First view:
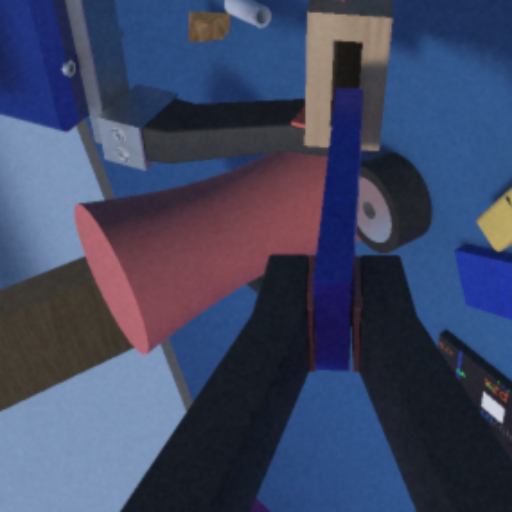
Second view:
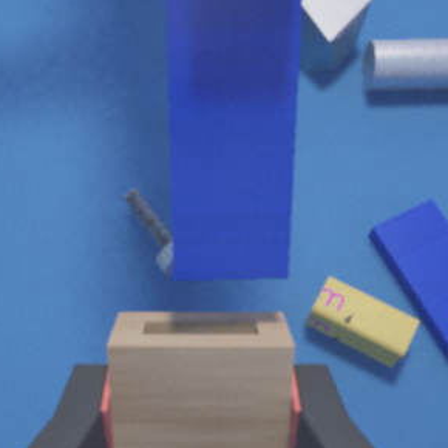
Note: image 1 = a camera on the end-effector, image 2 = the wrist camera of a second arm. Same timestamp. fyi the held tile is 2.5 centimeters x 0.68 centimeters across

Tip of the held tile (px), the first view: (348, 130)
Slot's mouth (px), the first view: (345, 86)
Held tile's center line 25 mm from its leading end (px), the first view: (344, 186)
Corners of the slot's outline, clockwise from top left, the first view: (333, 40), (362, 42), (356, 128), (329, 126)
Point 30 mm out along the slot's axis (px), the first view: (338, 148)
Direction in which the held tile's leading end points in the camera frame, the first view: [0.06, -0.67, 0.74]
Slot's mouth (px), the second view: (200, 328)
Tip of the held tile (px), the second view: (229, 275)
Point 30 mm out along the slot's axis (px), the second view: (200, 192)
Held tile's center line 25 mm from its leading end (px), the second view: (231, 157)
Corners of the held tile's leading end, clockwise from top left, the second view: (173, 272), (283, 270), (288, 278), (173, 280)
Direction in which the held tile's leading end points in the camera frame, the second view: [0.01, 0.92, 0.39]
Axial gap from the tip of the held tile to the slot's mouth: 11.8 mm
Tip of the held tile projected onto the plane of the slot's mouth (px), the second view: (228, 325)
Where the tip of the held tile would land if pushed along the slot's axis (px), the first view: (350, 107)
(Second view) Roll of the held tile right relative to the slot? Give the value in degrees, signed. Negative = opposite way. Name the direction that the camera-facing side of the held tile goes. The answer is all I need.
+2.3
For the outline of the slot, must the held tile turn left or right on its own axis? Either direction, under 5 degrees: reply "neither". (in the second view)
neither
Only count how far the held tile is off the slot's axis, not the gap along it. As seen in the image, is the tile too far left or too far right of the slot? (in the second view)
Too far right
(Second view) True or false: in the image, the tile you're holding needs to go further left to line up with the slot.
True
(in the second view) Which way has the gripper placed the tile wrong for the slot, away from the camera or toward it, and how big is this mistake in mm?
Away from the camera, 1.9 mm.
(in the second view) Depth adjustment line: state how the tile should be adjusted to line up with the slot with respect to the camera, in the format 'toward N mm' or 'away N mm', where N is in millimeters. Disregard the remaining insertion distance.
toward 1.9 mm
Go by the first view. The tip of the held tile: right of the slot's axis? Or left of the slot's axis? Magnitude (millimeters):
2.0 mm right
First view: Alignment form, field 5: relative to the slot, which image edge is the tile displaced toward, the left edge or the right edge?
Right edge
